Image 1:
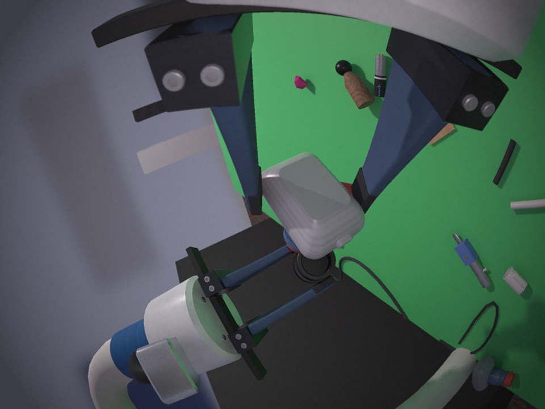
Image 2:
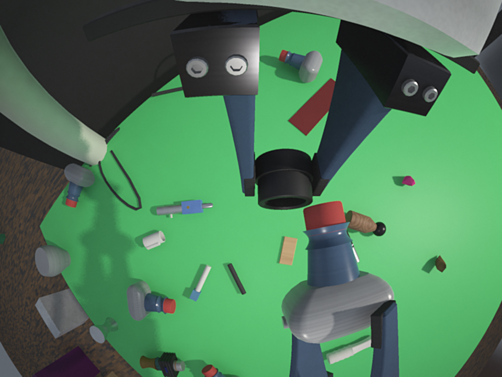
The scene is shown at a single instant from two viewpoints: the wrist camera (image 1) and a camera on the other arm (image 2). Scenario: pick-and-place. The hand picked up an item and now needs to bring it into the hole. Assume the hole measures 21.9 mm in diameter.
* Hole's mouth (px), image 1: (316, 260)
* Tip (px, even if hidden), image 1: (300, 239)
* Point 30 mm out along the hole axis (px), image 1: (325, 253)
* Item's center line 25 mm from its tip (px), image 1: (304, 225)
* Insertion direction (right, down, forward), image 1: [0.01, 0.37, 0.93]
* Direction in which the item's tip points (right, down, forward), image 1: [0.01, 0.51, 0.86]
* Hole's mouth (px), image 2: (285, 203)
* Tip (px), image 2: (322, 205)
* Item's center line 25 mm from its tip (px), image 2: (330, 252)
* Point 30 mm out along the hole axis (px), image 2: (287, 262)
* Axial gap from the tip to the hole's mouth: 1.8 mm
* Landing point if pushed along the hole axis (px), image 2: (321, 202)
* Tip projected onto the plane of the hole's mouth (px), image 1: (300, 240)

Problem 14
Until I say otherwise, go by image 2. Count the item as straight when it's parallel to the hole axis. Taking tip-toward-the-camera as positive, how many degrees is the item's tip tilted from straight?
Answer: 7 degrees

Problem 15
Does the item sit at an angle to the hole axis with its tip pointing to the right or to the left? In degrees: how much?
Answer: Left, 6°

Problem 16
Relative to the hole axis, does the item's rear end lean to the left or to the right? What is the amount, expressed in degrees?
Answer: Right, 6°

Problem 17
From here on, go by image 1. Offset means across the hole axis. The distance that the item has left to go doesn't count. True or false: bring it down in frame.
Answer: True

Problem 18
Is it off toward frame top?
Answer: Yes
